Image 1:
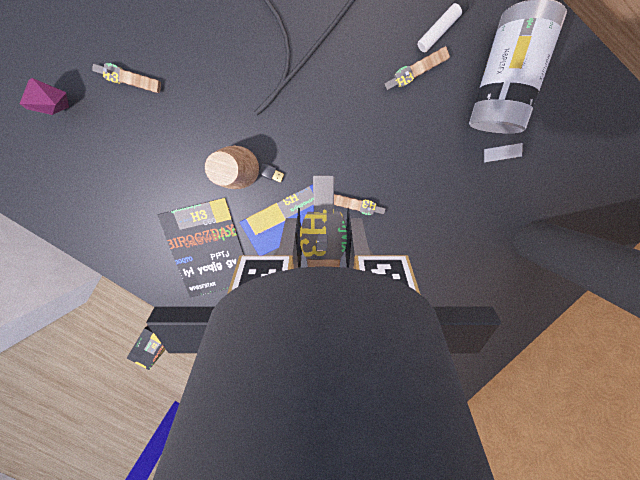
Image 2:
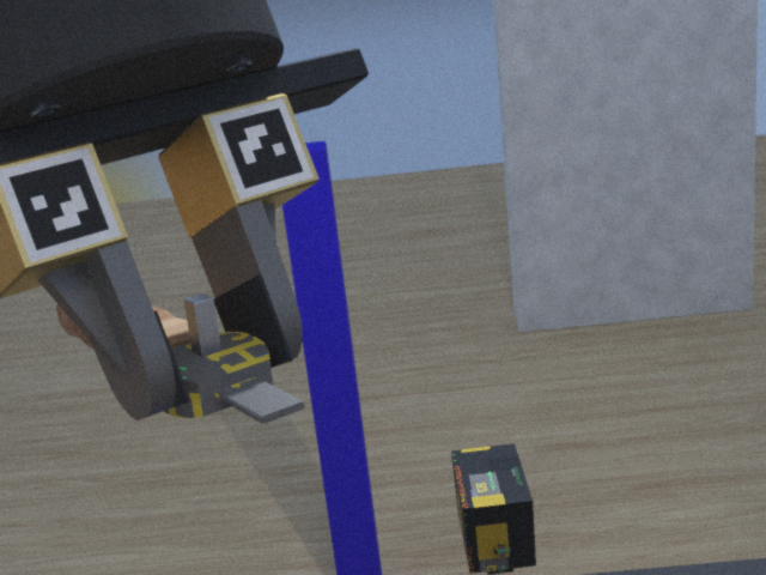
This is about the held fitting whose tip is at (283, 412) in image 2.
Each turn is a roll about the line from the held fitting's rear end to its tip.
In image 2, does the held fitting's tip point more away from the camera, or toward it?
Toward
